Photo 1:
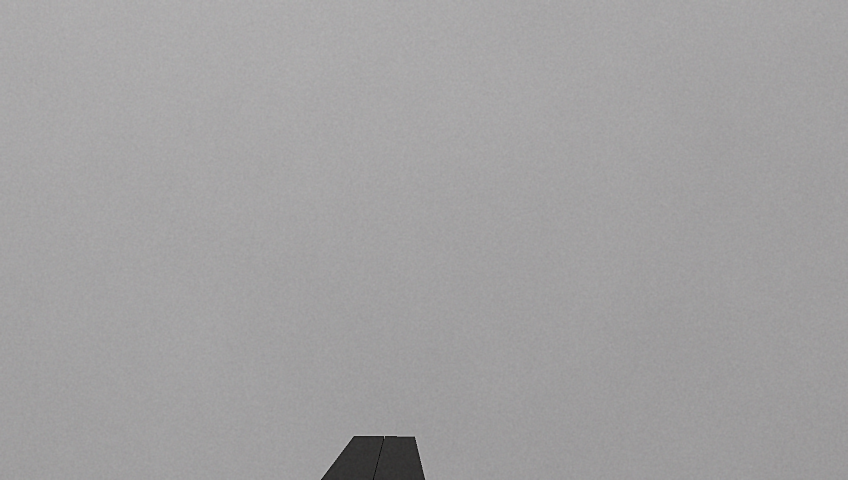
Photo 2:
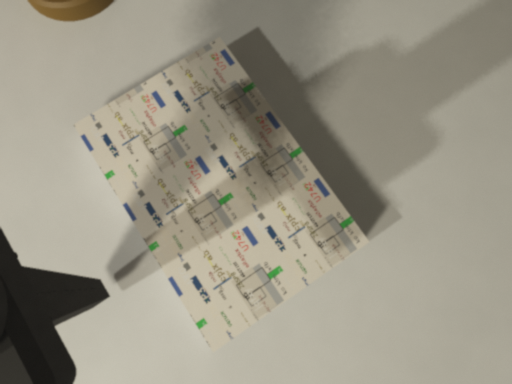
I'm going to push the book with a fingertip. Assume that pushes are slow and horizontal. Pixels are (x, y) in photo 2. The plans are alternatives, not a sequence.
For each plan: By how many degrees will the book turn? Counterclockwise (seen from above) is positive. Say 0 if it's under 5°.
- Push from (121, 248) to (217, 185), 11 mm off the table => 0
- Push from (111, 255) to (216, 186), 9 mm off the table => 0
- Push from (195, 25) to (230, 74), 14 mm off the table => -8
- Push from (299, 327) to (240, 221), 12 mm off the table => 0
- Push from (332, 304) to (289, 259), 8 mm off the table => 0
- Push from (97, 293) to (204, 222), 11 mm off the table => 7
